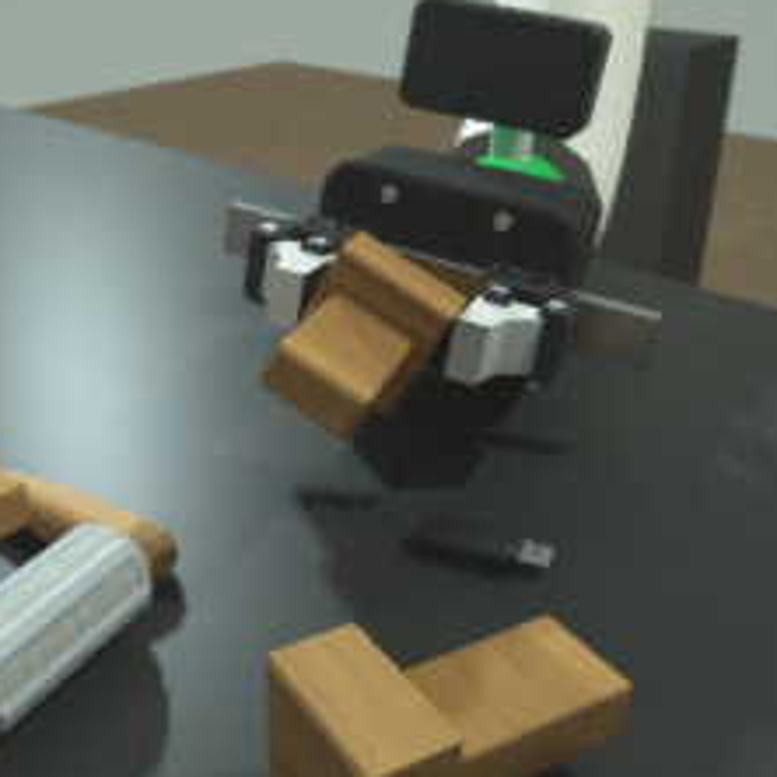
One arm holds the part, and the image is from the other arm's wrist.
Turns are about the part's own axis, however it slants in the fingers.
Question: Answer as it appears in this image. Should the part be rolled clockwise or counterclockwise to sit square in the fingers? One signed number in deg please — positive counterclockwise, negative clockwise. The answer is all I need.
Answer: +20
